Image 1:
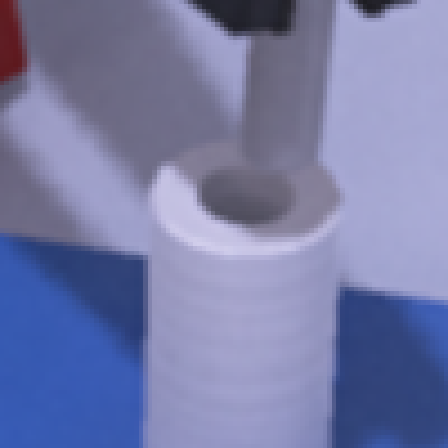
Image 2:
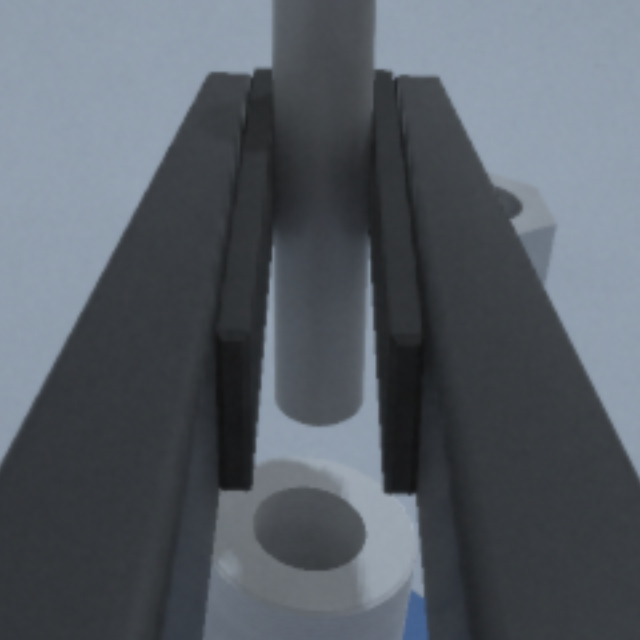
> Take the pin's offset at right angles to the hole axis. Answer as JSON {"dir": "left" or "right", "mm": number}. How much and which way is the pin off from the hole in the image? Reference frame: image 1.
{"dir": "right", "mm": 3.2}

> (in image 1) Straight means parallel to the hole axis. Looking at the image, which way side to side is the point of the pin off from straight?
Left

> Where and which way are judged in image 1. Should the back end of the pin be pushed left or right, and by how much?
Left, 3°

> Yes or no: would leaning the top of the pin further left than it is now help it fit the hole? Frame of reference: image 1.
yes

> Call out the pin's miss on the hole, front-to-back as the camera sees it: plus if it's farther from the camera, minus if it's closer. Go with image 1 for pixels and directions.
-5.5 mm

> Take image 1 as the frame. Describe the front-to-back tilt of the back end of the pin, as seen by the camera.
Leaning away from the camera
